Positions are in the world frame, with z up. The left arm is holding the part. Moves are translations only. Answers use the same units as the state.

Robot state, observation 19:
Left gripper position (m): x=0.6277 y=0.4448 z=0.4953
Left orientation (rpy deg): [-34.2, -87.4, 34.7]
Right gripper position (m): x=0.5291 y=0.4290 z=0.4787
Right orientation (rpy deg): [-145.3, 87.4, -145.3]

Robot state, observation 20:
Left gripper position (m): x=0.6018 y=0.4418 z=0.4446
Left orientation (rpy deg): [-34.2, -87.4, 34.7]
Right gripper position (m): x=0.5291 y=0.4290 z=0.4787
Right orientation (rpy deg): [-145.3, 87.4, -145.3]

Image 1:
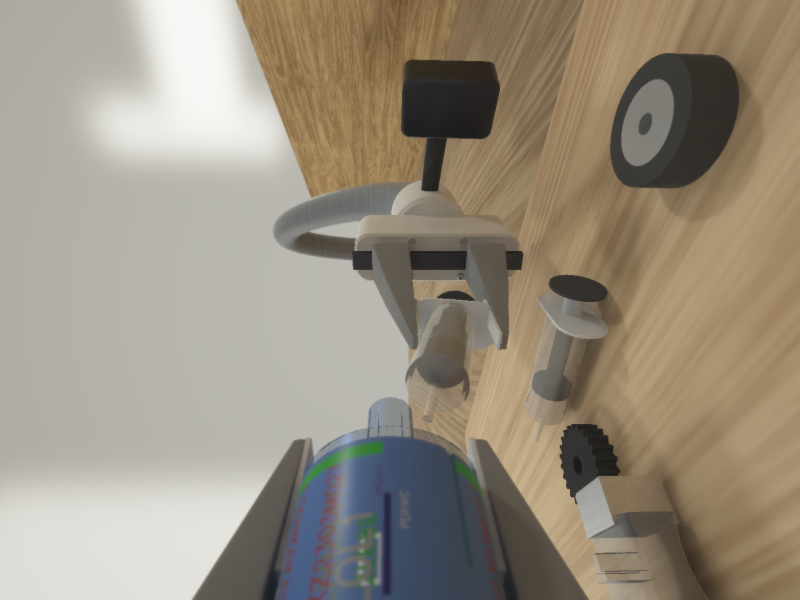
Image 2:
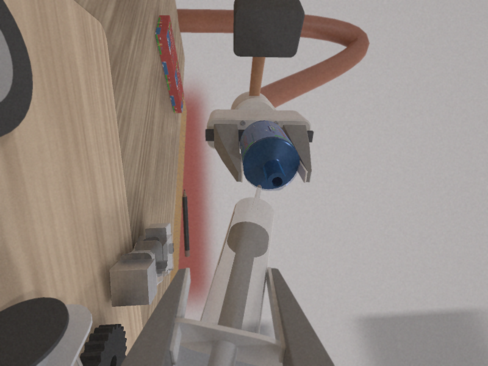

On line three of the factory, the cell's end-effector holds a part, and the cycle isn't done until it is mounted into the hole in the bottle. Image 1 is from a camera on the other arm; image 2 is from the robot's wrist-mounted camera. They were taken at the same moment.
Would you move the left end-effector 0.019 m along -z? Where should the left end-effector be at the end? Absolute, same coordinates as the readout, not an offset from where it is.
x=0.6018 y=0.4418 z=0.4256

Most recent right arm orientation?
[-145.3, 87.4, -145.3]
